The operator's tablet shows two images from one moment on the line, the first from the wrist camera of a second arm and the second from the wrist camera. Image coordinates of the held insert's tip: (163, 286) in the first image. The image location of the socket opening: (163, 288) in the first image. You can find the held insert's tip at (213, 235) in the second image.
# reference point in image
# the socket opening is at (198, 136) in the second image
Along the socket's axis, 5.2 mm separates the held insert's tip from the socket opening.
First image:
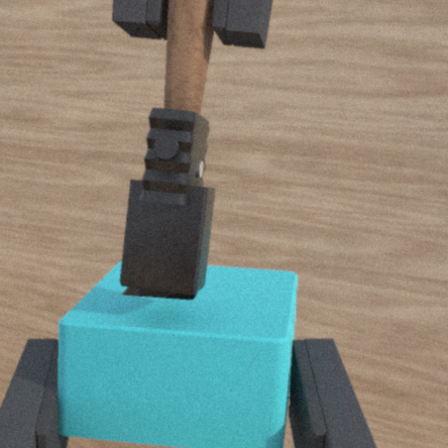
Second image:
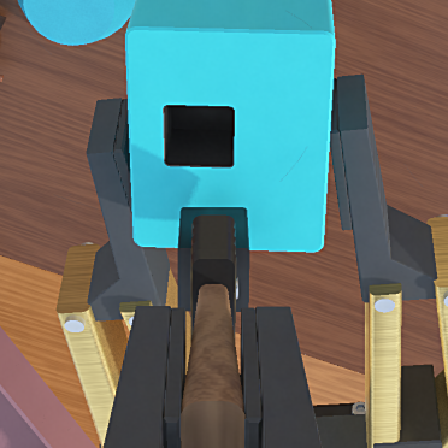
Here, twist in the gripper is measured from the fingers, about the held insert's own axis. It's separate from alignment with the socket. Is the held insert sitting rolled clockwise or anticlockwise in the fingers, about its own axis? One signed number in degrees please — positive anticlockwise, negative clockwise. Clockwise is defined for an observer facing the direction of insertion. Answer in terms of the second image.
0
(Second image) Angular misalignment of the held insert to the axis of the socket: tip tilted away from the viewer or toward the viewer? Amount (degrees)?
Away, 8°
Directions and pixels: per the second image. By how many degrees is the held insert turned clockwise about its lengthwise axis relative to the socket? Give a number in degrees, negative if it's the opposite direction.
0
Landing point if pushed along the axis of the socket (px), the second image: (215, 220)
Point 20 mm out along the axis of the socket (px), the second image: (191, 194)
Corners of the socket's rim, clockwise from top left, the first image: (136, 278), (202, 282), (192, 300), (122, 294)
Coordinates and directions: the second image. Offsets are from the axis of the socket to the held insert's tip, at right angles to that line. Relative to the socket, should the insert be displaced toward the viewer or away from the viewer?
Toward the viewer
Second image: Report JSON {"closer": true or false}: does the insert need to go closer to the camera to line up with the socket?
{"closer": true}
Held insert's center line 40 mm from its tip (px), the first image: (189, 46)
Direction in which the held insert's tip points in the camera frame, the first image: [-0.11, 0.99, 0.03]
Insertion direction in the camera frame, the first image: [-0.04, 0.99, 0.16]
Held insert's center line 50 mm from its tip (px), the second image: (212, 388)
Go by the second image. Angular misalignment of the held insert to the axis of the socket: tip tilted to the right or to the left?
Left
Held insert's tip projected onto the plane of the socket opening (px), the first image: (162, 317)
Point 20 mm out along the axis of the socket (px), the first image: (166, 183)
